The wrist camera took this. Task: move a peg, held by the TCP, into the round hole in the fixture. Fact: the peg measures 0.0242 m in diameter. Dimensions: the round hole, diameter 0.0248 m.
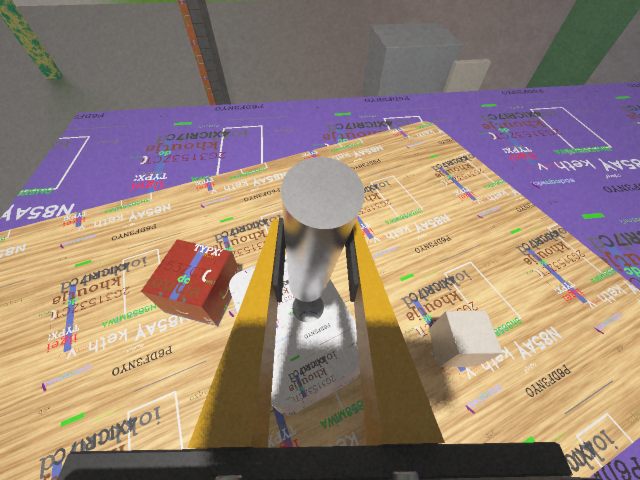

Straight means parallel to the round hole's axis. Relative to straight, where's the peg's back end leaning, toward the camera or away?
It's leaning toward the camera.
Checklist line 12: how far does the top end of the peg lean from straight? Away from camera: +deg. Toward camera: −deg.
-14.6°
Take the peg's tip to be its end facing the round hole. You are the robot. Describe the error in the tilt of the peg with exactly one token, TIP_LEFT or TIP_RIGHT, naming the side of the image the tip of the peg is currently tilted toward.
TIP_LEFT
